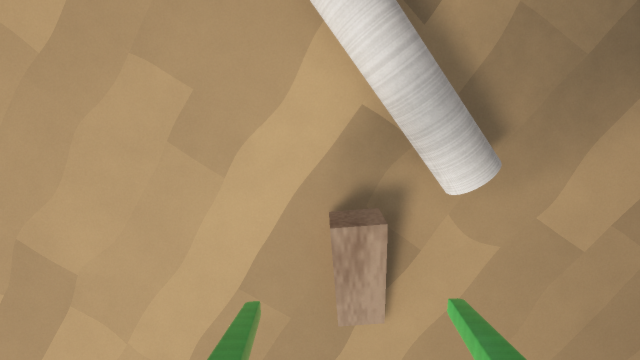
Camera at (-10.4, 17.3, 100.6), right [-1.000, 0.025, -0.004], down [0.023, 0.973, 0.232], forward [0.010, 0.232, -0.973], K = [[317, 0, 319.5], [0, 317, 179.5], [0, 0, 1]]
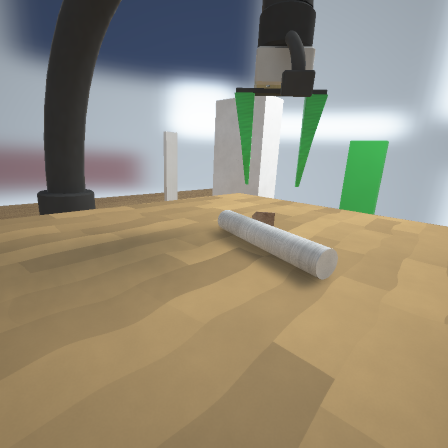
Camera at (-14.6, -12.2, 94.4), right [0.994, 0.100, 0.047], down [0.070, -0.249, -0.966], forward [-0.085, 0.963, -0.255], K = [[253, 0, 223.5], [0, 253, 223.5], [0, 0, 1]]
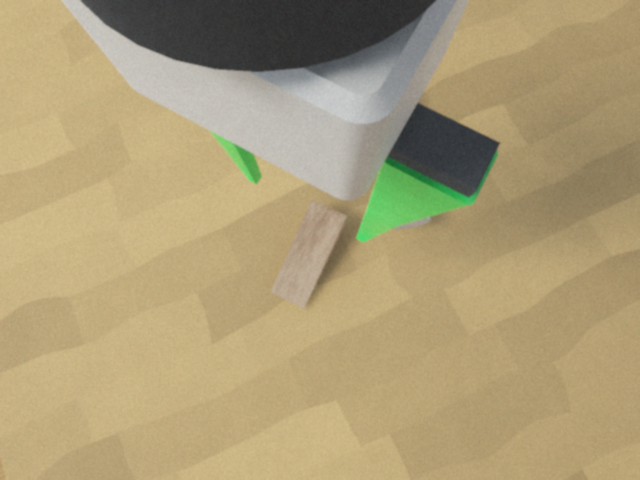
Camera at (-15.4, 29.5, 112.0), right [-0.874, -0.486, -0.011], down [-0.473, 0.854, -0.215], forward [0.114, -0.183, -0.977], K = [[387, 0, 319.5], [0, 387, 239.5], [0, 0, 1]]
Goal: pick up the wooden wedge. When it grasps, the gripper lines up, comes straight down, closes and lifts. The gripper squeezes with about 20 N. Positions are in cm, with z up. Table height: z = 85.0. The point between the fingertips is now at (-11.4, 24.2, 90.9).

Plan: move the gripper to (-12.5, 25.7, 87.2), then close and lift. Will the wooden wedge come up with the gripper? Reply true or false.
false

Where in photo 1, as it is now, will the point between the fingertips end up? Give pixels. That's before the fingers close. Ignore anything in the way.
(370, 285)

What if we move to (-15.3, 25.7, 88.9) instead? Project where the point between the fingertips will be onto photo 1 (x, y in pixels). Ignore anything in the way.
(441, 306)

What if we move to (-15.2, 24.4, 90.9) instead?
(463, 309)

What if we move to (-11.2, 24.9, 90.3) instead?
(346, 312)

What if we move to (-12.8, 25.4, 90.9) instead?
(393, 334)
